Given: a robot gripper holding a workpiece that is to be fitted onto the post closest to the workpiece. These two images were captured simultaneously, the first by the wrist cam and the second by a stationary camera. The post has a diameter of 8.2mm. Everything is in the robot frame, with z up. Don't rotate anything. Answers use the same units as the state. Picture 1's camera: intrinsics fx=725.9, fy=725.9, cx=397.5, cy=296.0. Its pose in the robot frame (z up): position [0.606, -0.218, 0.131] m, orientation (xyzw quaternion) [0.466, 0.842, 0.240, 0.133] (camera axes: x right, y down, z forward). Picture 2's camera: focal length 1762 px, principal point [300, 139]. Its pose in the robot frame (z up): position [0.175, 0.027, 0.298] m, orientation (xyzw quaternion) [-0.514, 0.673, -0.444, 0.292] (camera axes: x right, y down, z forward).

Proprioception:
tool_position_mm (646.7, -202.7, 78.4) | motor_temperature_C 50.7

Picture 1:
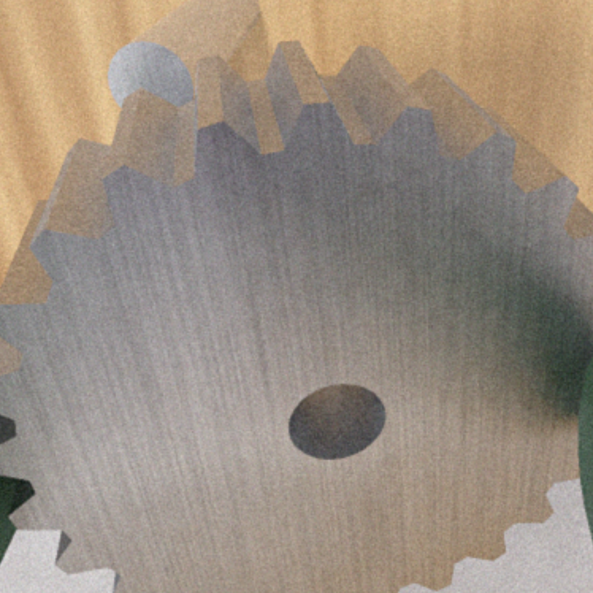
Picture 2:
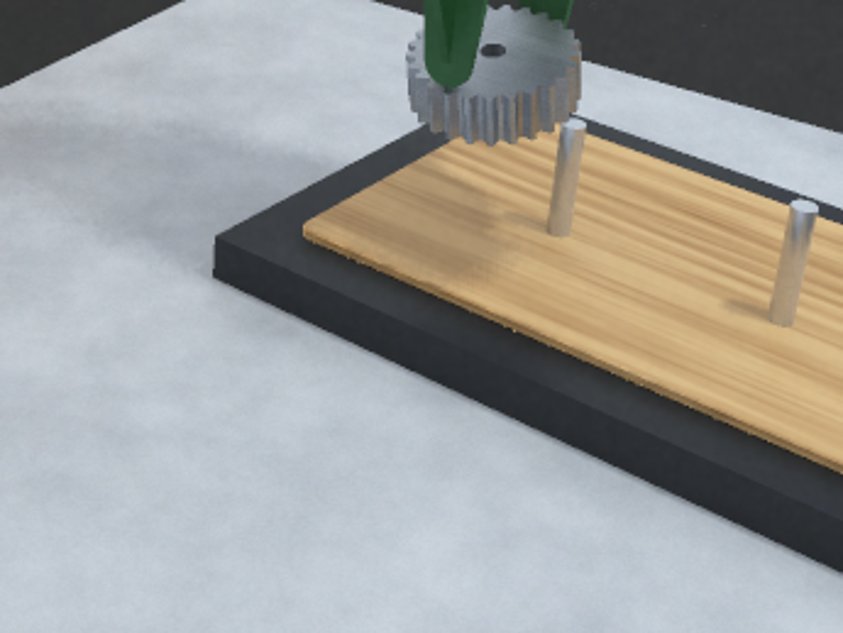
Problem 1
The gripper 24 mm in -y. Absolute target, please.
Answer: (646.7, -226.7, 78.4)
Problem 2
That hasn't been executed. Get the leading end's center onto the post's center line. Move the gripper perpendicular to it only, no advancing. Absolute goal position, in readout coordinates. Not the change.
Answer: (636.0, -227.0, 78.4)
